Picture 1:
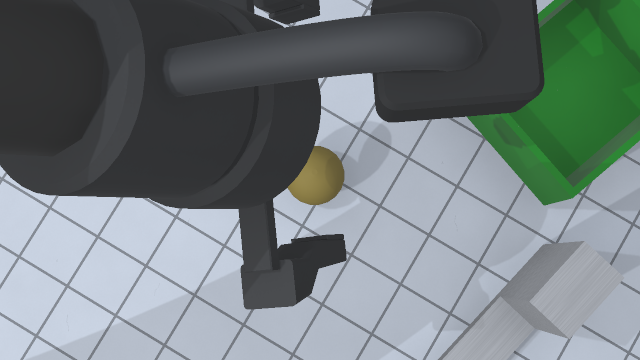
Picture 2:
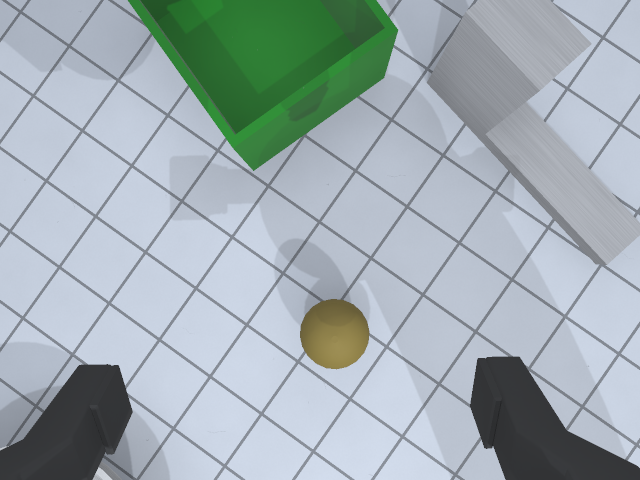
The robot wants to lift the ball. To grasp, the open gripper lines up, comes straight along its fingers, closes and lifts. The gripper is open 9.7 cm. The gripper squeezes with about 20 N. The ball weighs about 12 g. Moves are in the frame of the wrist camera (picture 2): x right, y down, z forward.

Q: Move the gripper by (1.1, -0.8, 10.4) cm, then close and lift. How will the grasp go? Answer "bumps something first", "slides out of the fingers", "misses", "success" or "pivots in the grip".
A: success

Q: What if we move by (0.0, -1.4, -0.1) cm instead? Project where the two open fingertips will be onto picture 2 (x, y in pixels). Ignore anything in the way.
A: (124, 338) and (474, 331)

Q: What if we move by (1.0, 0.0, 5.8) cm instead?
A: (209, 343) and (451, 338)
